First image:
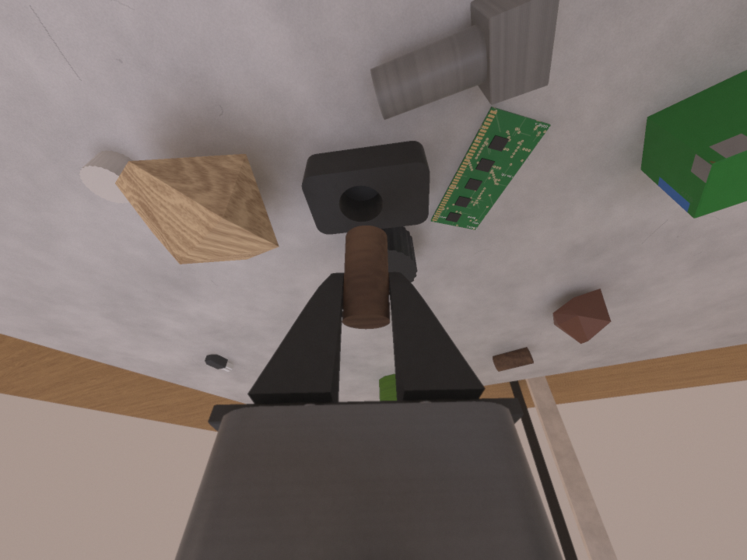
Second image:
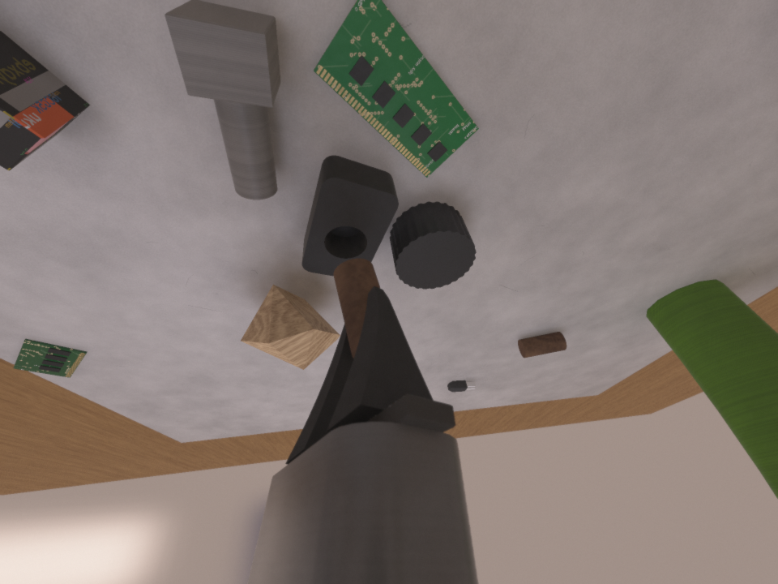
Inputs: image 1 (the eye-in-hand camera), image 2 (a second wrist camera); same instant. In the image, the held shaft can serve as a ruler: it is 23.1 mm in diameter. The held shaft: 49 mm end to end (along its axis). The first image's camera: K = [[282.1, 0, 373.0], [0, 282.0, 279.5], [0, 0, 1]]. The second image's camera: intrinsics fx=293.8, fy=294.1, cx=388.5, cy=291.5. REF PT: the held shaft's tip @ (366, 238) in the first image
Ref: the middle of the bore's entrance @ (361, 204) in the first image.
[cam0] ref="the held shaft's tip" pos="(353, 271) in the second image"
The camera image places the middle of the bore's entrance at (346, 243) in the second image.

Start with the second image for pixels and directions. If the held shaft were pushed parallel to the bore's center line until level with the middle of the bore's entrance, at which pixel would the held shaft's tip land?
(351, 241)
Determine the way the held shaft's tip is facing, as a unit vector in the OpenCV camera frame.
[-0.28, -0.81, 0.52]
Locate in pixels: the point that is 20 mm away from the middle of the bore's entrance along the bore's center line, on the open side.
(347, 266)
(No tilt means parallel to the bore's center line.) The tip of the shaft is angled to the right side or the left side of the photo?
It is angled to the left side.
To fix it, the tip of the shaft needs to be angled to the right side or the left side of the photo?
It needs to be angled to the right side.
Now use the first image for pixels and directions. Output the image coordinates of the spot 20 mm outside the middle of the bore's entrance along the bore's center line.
(361, 227)
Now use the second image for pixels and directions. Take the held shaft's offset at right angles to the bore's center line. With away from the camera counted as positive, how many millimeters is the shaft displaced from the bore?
-1.4 mm
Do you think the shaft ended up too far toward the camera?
Yes
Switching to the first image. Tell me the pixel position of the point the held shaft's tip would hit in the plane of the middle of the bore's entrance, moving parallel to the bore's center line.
(365, 208)
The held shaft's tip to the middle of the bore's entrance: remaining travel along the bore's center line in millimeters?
26.1 mm
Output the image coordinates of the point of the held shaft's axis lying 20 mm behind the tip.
(366, 269)
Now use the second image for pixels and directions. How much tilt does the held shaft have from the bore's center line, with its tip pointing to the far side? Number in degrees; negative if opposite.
-6
